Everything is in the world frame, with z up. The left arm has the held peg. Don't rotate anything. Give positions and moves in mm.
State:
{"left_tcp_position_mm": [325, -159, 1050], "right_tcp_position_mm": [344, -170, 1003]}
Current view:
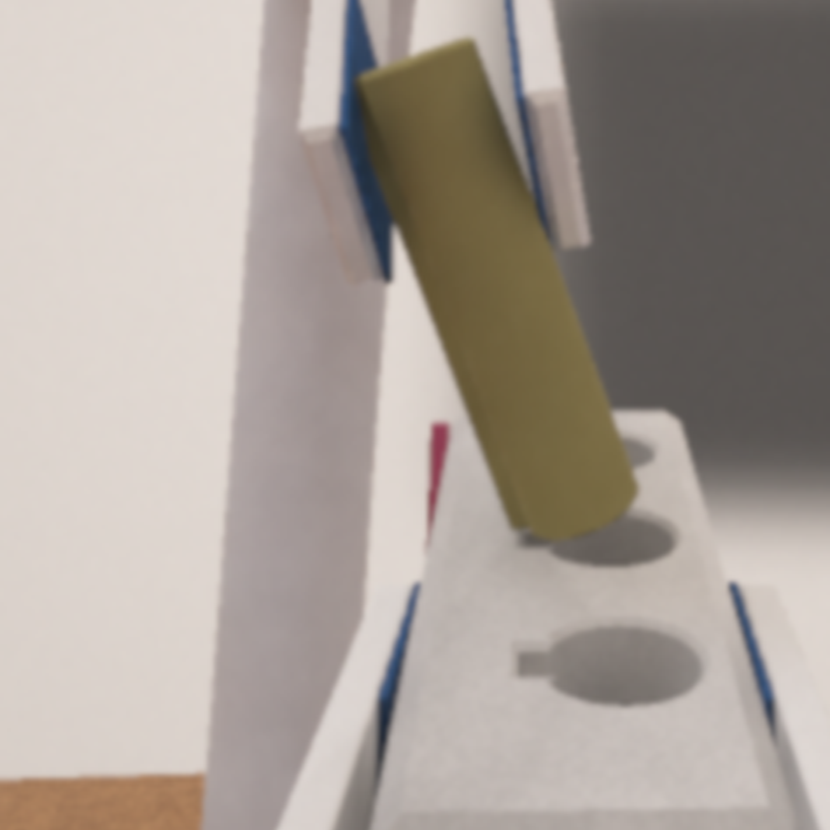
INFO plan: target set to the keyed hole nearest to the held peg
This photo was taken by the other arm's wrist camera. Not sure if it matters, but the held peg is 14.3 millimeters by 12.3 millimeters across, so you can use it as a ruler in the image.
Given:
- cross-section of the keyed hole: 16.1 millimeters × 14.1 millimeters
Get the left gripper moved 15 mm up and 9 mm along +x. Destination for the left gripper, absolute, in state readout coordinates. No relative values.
[334, -159, 1065]
